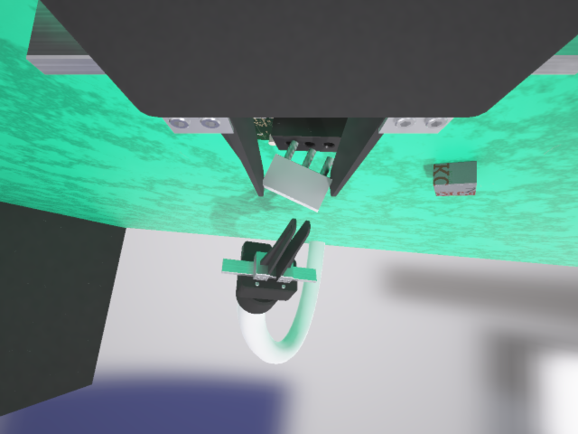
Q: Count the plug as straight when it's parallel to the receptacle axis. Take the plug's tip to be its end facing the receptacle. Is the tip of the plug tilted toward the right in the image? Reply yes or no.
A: yes
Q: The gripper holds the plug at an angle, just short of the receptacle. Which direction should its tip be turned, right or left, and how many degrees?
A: Left, 19 degrees
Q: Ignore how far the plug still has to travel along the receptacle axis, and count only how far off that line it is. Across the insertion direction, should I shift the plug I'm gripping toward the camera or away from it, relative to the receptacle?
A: I should shift it away from the camera.
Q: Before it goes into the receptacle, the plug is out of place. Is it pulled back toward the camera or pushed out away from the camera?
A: Pulled back
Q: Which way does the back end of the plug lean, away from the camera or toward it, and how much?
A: Away from the camera, 7 degrees.
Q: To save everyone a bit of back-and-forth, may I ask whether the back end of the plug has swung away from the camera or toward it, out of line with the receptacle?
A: Away
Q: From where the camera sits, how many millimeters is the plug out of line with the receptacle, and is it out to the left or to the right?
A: 2.5 mm, to the right
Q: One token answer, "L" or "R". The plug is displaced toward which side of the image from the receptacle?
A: R
